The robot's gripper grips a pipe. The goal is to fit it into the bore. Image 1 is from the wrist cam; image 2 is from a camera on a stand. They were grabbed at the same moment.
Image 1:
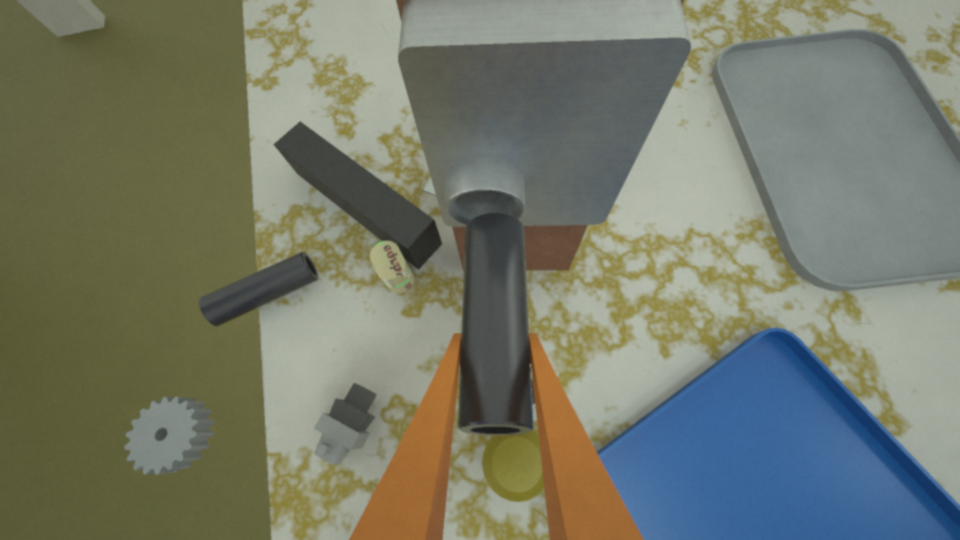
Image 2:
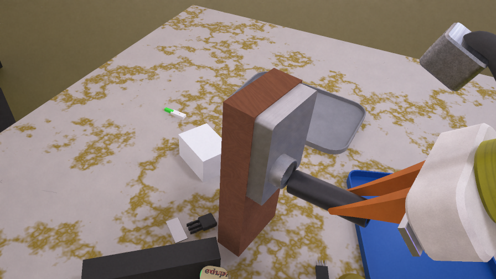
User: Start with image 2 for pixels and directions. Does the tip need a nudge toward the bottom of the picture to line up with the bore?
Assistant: No
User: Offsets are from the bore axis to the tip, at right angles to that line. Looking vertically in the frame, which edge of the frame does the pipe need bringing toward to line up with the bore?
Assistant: The top edge
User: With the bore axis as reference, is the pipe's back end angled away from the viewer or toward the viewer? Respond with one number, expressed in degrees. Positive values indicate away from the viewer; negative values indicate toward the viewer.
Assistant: -6
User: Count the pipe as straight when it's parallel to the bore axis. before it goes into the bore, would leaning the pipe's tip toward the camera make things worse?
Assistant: no
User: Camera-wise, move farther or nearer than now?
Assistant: Nearer
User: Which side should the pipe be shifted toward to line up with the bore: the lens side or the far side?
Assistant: the lens side
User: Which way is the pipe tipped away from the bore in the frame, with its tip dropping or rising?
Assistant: dropping
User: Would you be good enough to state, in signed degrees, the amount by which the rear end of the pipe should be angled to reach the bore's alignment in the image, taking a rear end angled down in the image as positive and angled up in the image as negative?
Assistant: +6°
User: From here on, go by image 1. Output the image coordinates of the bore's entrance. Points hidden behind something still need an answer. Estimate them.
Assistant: x=484, y=210
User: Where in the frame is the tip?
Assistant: x=494, y=231
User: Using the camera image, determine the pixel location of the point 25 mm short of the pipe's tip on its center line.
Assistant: x=494, y=282
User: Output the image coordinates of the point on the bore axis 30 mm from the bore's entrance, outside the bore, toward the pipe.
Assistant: x=484, y=278
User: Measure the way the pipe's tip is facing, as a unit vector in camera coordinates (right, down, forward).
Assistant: [0.01, -0.87, 0.49]
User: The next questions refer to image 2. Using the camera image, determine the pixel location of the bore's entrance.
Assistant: x=288, y=174
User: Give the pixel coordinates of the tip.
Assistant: x=293, y=181
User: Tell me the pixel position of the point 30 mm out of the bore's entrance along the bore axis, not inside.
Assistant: x=315, y=189
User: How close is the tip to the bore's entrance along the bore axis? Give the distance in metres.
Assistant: 0.005 m
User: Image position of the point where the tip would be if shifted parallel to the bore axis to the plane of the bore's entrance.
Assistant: x=289, y=179
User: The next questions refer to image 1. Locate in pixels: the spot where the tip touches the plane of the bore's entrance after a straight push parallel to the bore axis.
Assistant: x=494, y=221
